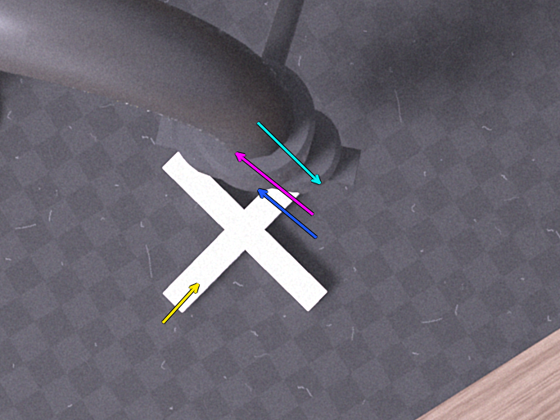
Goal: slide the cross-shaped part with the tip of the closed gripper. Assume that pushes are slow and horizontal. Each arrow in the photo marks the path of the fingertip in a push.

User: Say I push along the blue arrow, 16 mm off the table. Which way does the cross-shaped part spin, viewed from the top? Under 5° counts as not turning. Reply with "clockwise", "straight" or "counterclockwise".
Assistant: counterclockwise
